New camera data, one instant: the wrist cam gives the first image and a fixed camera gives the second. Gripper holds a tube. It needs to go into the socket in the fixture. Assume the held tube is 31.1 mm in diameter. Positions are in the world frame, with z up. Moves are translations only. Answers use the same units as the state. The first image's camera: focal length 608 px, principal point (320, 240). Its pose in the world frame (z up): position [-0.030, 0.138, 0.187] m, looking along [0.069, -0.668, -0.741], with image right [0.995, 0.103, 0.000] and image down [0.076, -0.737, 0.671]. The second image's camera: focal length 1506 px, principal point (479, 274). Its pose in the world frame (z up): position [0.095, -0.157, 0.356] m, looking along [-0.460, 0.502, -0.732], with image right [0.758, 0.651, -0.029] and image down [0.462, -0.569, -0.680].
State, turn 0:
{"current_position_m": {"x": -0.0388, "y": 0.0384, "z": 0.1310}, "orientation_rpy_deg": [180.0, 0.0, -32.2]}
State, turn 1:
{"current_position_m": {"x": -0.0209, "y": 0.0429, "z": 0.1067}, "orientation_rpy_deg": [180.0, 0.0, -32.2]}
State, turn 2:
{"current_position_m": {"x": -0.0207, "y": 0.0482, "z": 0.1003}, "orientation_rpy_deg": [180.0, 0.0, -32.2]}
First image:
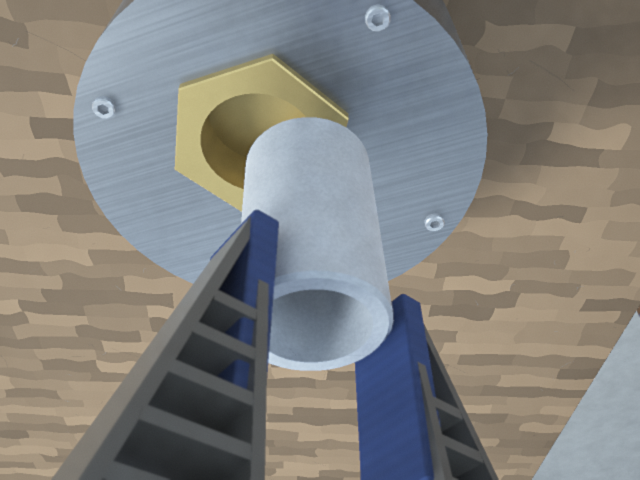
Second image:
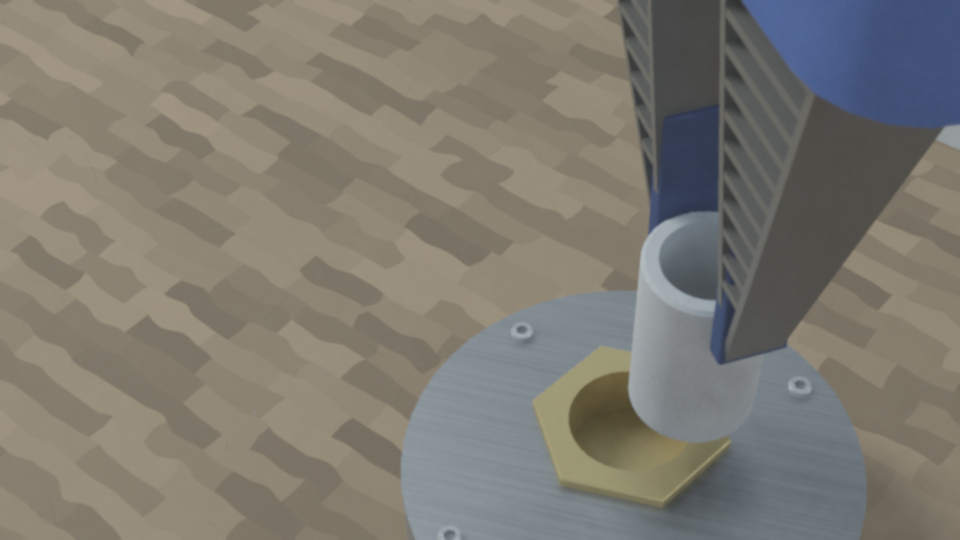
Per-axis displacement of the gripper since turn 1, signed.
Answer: {"x": 0.0002, "y": 0.0053, "z": -0.0064}
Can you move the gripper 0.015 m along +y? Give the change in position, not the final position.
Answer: {"x": 0.0000, "y": 0.0150, "z": 0.0000}
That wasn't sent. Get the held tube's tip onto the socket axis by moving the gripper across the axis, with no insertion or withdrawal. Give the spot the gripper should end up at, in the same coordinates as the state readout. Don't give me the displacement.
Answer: {"x": -0.0342, "y": 0.0425, "z": 0.1003}
